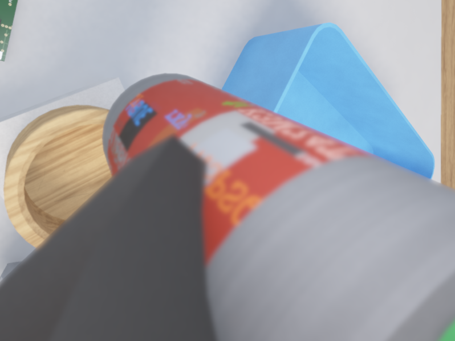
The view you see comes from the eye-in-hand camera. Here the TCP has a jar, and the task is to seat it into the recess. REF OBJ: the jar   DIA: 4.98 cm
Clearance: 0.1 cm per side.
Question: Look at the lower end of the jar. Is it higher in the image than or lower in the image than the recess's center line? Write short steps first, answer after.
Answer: Leading end at (169, 135), recess at (99, 186)
Gap along the axis ≈ 18.1 mm
Pushed straight in, it lands at (153, 130)
Its miss has a component of 48.5 px up in the image
Scale that way ≈ 2.26 px/mm
Offset = 48.5 / 2.26 = 21.5 mm
Final answer: higher
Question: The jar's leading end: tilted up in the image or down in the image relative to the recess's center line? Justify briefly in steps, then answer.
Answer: Leading end at (169, 135)
50 mm back along its center line: (224, 192)
If it were straight, that would be at (242, 160)
The difference has a component of 29.6 px down in the image
At about 3.55 px/mm, that's 29.6 / 3.55 = 8.3 mm
Its rear end leans asin(8.3 / 50) = 10° that way, so its leading end points up in the image
Final answer: up
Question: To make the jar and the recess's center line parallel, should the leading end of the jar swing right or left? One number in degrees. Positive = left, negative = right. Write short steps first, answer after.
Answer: Leading end at (169, 135)
50 mm back along its center line: (224, 192)
If it were straight, that would be at (242, 160)
The difference has a component of 17.1 px left
At about 3.12 px/mm, that's 17.1 / 3.12 = 5.5 mm
Its rear end leans asin(5.5 / 50) = 6° that way, so its leading end points right
Final answer: 6
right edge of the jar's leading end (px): (220, 132)
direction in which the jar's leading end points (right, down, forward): [-0.48, -0.34, 0.81]
